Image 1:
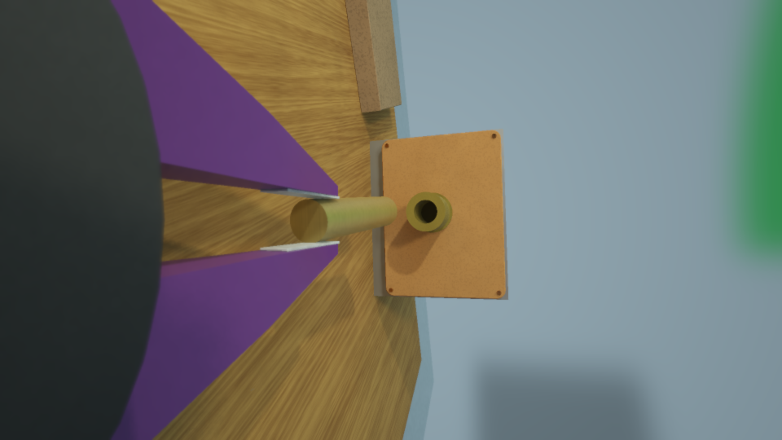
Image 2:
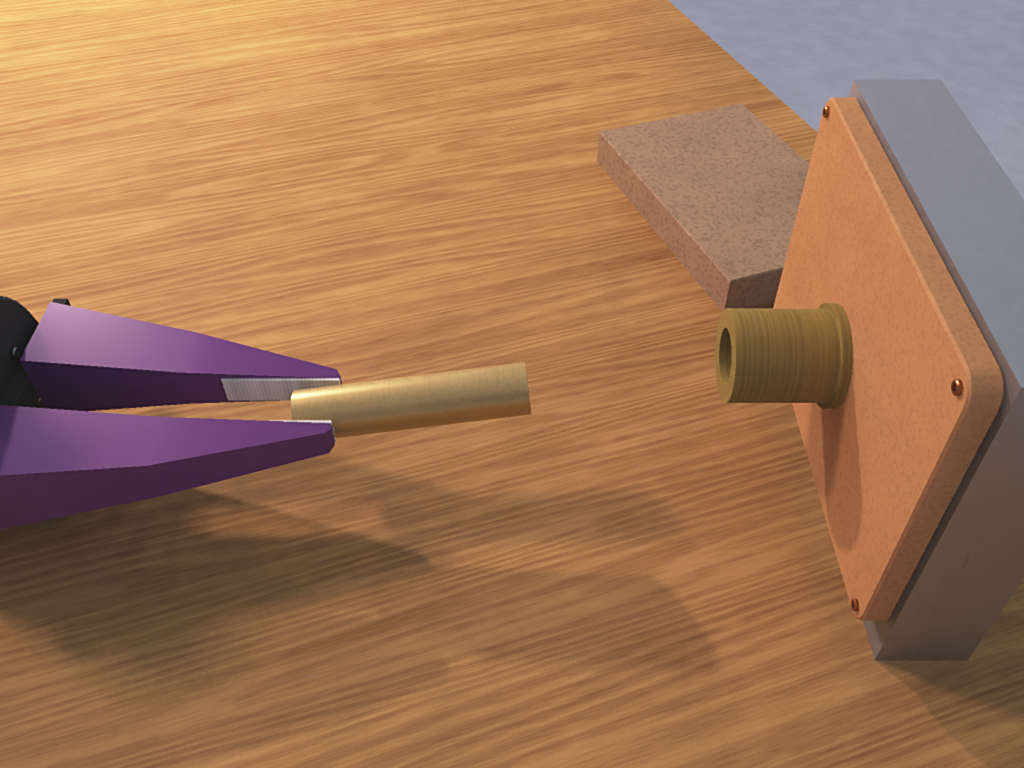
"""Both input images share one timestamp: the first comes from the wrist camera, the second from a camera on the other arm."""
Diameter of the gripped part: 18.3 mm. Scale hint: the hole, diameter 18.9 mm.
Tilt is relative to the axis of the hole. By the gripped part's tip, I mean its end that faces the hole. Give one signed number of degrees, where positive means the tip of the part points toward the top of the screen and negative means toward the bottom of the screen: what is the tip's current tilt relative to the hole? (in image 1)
4
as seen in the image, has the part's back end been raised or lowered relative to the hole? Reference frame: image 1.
it's been lowered.
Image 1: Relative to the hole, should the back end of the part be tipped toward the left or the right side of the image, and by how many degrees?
Toward the right side, 6 degrees
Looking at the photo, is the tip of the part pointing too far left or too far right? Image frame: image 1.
It's pointing too far right.
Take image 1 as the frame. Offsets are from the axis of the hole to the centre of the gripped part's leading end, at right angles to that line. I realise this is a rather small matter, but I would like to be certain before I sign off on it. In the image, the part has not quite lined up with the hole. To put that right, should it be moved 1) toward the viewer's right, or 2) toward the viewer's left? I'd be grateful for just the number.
1
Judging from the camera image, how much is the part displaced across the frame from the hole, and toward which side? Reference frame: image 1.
15 mm toward the left
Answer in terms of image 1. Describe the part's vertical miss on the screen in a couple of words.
Too far down
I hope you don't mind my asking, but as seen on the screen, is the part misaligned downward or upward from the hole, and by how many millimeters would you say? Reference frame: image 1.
Downward, 1 mm
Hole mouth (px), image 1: (425, 211)
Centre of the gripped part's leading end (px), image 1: (383, 211)
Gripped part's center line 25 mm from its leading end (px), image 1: (366, 213)
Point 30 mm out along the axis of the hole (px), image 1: (418, 210)
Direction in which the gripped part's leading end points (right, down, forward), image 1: [0.36, -0.08, 0.93]
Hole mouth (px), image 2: (725, 355)
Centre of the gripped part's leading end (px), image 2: (528, 388)
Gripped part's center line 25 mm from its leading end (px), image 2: (456, 396)
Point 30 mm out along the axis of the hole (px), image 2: (635, 355)
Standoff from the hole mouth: 66 mm
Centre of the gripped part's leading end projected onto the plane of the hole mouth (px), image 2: (718, 388)
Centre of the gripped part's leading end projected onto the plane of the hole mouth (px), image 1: (407, 213)
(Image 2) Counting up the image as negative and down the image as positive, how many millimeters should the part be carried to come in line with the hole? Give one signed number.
-11 mm
